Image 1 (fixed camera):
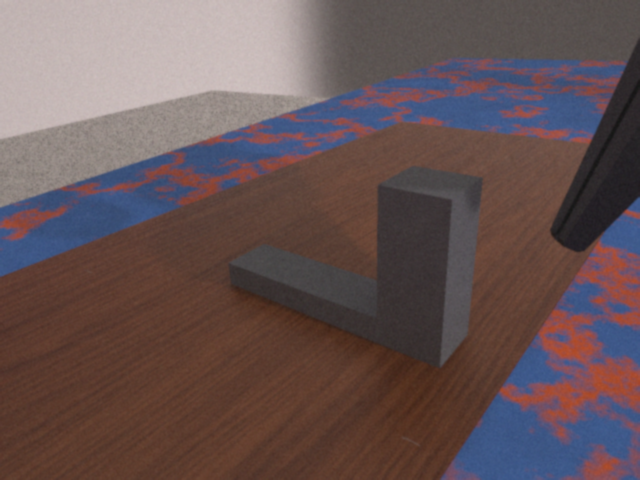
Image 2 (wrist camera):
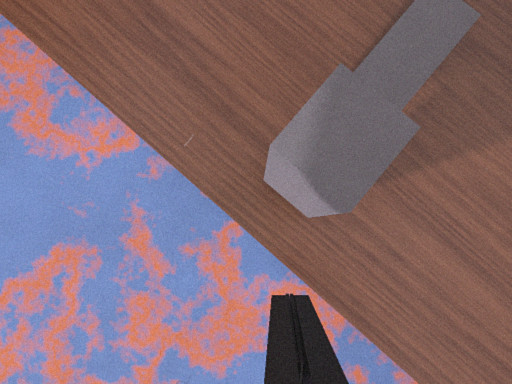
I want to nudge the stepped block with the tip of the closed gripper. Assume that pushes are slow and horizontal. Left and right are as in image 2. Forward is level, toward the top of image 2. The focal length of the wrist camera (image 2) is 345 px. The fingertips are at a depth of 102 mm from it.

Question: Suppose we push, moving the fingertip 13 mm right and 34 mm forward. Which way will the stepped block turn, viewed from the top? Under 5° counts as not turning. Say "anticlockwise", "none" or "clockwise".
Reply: none

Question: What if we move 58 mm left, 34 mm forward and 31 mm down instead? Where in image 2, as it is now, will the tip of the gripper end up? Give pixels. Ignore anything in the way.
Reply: [133, 197]

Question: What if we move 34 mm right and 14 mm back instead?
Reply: [404, 351]
